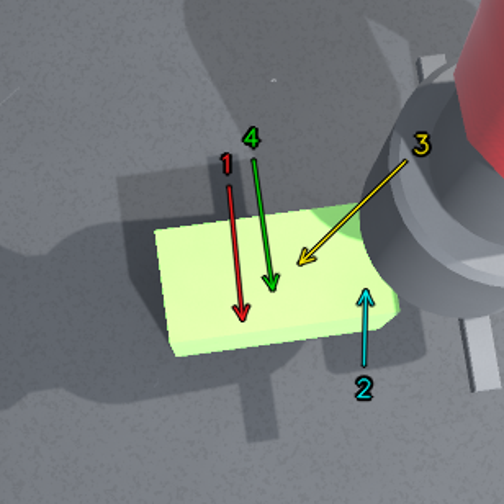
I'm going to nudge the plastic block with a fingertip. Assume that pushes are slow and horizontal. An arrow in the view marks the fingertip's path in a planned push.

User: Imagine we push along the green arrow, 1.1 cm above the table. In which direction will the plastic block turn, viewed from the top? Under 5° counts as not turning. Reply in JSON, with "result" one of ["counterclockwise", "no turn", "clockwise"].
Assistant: {"result": "no turn"}
